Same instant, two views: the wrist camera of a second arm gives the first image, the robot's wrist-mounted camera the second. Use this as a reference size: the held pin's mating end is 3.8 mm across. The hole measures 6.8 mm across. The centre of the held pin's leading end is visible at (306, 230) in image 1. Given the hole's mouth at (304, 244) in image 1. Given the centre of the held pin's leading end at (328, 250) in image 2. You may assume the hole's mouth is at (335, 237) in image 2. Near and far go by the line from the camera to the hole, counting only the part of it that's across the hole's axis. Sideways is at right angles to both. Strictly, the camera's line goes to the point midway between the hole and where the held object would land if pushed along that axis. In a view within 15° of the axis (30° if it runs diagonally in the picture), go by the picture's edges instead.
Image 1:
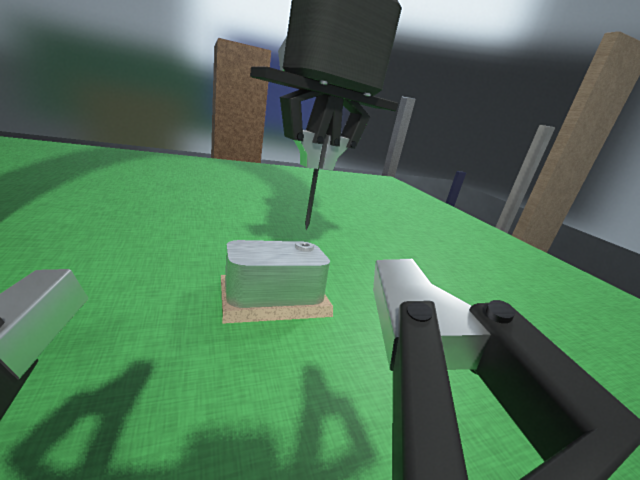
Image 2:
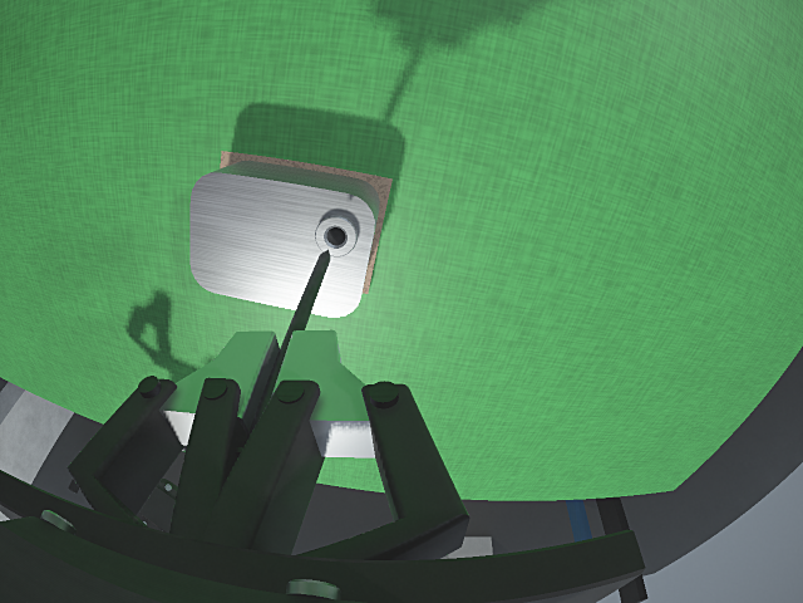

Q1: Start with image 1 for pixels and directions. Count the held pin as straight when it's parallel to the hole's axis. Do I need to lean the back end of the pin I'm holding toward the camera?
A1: No.

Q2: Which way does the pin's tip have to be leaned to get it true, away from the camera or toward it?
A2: Toward

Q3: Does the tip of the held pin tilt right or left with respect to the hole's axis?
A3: left

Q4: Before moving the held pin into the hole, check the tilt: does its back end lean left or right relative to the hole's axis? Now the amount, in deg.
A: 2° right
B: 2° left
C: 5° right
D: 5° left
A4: A

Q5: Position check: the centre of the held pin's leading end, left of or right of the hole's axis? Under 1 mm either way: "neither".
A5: neither
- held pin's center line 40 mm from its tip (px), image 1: (314, 179)
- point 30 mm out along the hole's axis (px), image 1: (309, 207)
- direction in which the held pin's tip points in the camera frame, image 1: [-0.17, 0.91, 0.37]
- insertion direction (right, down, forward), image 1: [-0.13, 0.95, 0.30]
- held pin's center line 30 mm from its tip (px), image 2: (307, 301)
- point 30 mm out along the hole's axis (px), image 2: (318, 271)
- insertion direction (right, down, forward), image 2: [0.00, -0.47, 0.88]
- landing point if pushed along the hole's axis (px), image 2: (334, 238)
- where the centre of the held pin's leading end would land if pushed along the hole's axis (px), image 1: (304, 244)
